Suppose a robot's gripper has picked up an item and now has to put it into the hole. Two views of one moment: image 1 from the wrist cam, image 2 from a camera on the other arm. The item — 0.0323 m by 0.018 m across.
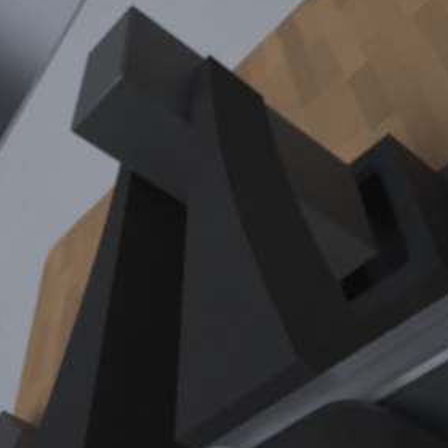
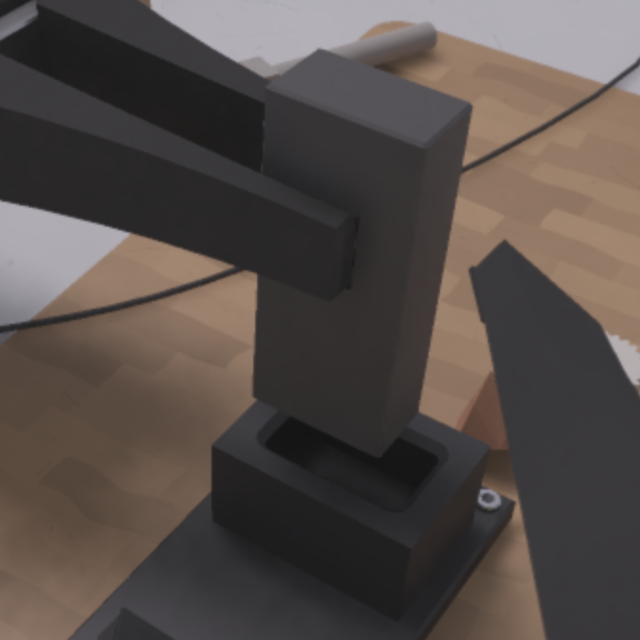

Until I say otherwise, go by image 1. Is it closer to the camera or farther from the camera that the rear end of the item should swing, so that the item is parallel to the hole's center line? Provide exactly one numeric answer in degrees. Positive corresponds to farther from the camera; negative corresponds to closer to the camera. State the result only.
0
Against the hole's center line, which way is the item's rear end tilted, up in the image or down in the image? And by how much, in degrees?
down, 1°
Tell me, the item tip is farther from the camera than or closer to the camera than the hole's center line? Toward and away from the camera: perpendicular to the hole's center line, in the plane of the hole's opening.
closer
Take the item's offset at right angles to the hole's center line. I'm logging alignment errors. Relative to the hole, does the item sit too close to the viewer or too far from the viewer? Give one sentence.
It sits too close to the viewer.
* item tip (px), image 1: (338, 226)
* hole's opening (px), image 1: (358, 229)
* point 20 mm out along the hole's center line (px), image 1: (306, 191)
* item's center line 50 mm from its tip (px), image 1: (189, 123)
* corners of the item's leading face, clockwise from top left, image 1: (306, 204), (350, 169), (377, 253), (324, 291)
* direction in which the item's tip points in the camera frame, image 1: [0.77, 0.54, 0.34]
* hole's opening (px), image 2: (352, 445)
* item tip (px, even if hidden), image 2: (334, 405)
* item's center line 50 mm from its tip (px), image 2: (356, 213)
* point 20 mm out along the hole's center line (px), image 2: (360, 379)
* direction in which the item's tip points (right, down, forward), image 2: [-0.06, 0.70, 0.71]
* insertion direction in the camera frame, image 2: [-0.05, 0.69, 0.73]
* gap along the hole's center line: 9.3 mm
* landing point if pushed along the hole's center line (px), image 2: (331, 435)
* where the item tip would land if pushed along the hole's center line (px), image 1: (362, 244)
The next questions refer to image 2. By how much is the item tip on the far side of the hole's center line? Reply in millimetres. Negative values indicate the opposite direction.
+2.4
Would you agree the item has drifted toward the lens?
No
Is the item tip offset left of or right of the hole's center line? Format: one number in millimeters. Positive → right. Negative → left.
-4.8
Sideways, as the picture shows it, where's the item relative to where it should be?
Too far left
